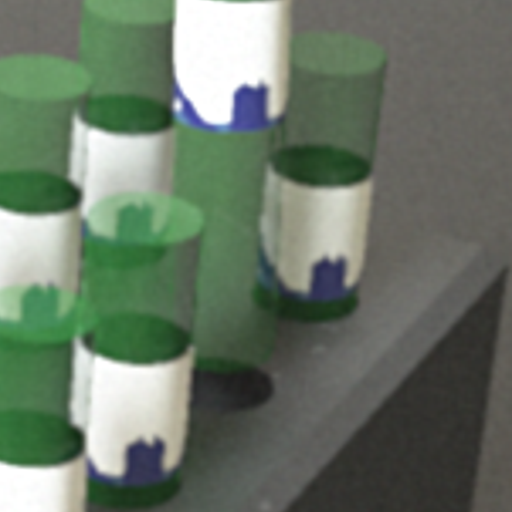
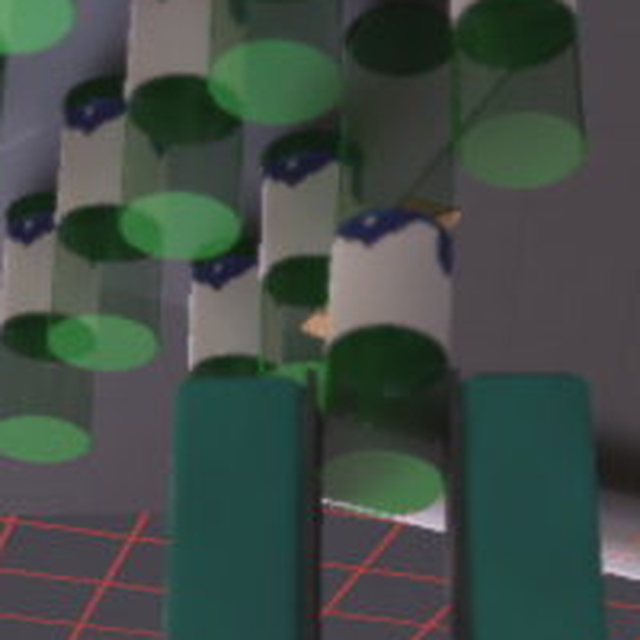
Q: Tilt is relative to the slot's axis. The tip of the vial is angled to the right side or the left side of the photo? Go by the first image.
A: It is angled to the right side.
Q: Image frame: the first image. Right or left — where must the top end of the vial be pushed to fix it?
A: It must be pushed to the right.
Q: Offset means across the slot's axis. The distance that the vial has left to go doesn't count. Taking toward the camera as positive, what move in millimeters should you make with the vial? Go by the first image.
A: 2.0 mm
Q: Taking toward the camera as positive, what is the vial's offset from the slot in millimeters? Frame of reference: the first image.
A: -2.0 mm
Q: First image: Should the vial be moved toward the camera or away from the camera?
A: toward the camera
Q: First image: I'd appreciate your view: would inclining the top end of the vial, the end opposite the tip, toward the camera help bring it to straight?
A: Yes
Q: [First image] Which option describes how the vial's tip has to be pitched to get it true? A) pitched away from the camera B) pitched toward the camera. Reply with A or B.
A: A
